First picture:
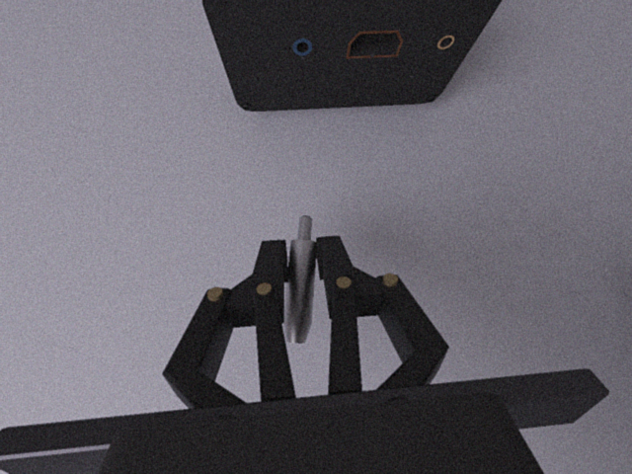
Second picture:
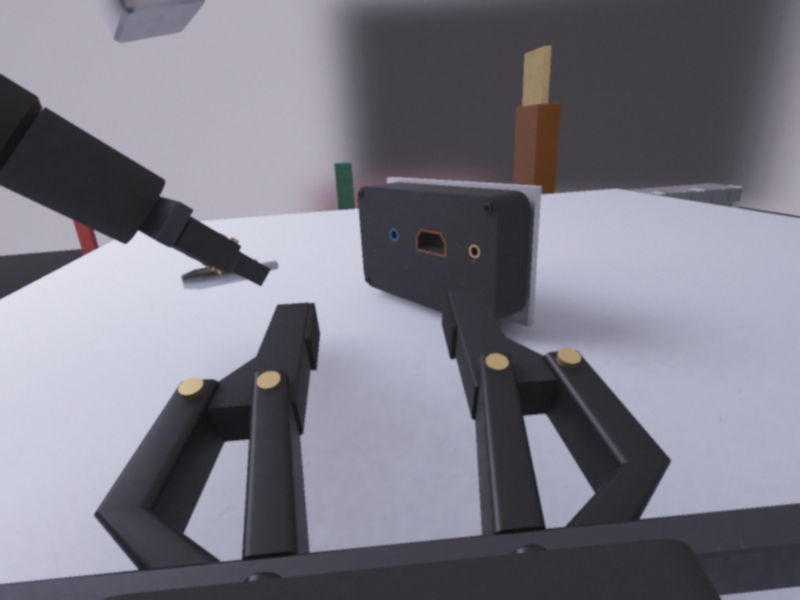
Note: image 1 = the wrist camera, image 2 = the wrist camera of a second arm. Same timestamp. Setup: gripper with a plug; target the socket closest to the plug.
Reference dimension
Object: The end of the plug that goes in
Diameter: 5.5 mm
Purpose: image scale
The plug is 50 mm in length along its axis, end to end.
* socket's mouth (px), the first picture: [302, 47]
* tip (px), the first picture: [305, 216]
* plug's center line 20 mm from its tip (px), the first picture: [302, 264]
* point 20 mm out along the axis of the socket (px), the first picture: [305, 83]
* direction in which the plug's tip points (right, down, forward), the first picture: [0.07, -0.97, 0.24]
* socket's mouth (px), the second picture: [394, 234]
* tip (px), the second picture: [277, 264]
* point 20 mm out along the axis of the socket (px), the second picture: [370, 240]
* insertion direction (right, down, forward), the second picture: [0.76, -0.26, 0.60]
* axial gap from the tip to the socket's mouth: 82.9 mm
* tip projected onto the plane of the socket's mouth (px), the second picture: [390, 238]
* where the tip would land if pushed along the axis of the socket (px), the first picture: [293, 53]
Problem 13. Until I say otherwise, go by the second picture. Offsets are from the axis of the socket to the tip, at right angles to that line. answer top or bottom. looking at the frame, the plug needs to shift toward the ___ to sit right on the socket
top
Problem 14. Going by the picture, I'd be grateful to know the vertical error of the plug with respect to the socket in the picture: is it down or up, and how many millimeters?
Down, 1.9 mm
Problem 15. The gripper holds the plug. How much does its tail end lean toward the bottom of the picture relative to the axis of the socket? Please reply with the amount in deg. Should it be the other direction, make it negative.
-3
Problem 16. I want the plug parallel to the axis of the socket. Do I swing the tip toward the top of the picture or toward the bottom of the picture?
up
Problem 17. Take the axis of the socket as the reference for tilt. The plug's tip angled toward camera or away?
toward
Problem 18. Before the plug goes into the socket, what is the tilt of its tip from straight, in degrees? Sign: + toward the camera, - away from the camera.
+8°
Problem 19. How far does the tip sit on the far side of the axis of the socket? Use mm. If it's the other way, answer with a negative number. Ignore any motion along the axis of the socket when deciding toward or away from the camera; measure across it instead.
5.1
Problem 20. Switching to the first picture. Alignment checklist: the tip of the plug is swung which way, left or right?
right
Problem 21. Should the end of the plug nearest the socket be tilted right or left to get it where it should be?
left
